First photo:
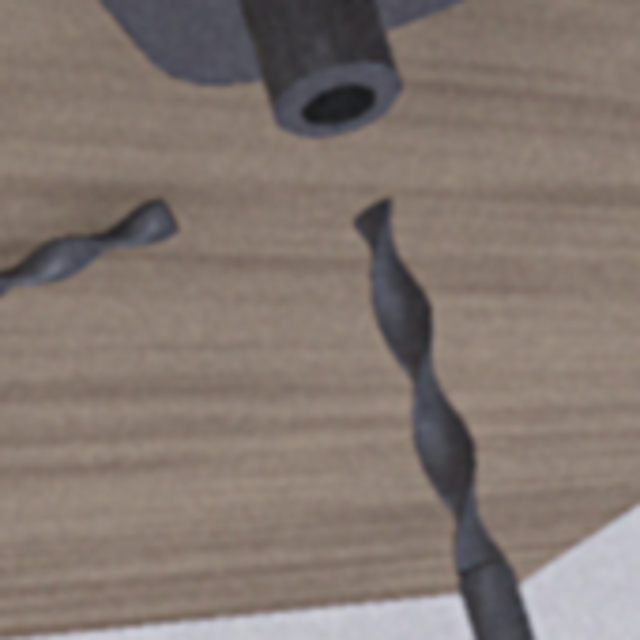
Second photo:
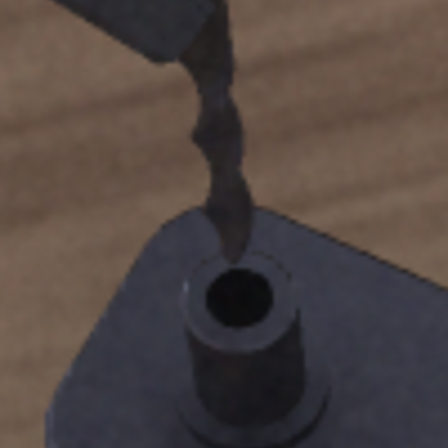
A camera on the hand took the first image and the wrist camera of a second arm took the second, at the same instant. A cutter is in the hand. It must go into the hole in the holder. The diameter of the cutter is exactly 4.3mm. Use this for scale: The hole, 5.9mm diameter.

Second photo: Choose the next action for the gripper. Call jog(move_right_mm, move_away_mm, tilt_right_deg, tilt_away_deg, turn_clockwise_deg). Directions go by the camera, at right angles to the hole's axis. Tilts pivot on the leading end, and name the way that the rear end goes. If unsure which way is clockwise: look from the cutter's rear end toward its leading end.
jog(0.0, 0.0, 0, 0, 0)
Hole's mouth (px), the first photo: (339, 105)
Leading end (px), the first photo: (372, 211)
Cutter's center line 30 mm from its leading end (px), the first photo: (488, 584)
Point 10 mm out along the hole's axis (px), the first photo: (375, 223)
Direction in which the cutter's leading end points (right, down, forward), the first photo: [-0.29, -0.93, 0.22]
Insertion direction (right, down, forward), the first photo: [-0.29, -0.93, 0.22]
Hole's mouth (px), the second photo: (239, 298)
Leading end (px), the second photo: (232, 243)
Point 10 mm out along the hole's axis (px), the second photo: (231, 237)
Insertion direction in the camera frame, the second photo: [0.01, 0.33, 0.94]
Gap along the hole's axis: 9 mm
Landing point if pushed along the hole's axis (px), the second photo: (239, 298)
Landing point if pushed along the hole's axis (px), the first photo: (339, 105)
